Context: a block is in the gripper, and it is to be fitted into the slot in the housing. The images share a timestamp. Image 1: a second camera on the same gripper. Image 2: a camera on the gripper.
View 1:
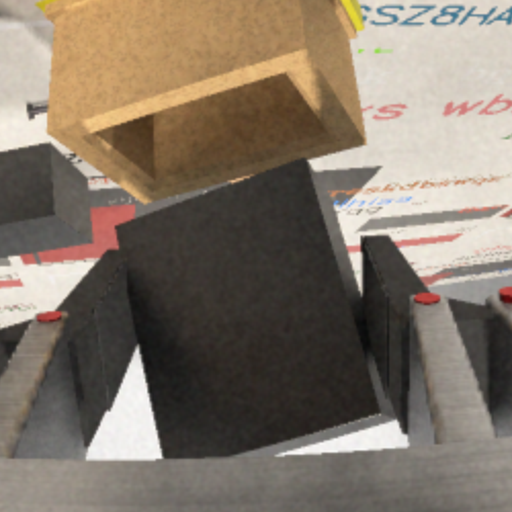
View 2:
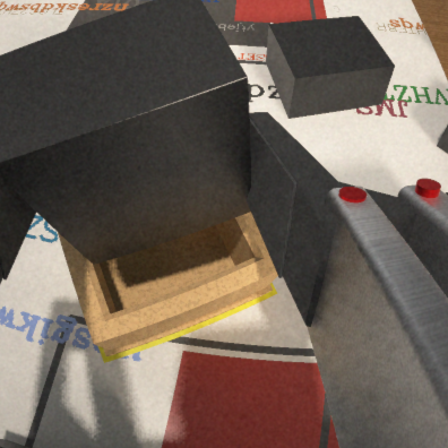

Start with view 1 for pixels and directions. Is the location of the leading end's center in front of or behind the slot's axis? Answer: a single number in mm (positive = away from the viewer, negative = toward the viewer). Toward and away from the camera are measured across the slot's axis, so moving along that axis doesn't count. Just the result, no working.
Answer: 9
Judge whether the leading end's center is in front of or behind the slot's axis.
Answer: behind
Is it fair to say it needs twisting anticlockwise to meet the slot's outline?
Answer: Yes
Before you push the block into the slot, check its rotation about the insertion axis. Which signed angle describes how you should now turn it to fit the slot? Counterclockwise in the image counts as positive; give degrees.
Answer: +5°
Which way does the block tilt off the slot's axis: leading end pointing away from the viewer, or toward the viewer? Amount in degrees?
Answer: 2° toward
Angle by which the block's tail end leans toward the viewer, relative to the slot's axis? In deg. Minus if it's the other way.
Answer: -2
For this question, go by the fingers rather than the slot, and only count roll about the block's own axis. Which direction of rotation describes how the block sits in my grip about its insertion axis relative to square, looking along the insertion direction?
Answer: Counterclockwise
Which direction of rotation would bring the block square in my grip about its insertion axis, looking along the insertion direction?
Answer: Clockwise
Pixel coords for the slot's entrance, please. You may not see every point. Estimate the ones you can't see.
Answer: (212, 138)
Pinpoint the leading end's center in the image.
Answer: (227, 211)
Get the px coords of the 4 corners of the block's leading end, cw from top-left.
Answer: (114, 225), (305, 156), (331, 197), (163, 256)
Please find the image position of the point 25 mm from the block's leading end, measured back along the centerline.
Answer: (251, 308)
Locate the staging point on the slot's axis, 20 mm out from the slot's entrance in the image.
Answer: (217, 214)
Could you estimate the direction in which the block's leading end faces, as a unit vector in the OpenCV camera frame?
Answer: [-0.24, -0.89, 0.38]
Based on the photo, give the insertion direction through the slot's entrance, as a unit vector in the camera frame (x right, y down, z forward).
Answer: [-0.08, -0.90, 0.42]
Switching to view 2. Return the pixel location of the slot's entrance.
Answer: (166, 243)
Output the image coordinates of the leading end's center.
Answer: (158, 198)
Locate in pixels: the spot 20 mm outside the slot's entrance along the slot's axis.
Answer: (165, 222)
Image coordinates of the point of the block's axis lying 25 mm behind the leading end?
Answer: (139, 155)
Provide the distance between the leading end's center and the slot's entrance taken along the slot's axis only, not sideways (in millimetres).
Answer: 15
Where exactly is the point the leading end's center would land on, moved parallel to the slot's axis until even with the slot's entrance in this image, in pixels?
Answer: (160, 215)
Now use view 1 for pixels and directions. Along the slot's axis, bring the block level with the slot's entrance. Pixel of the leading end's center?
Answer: (223, 156)
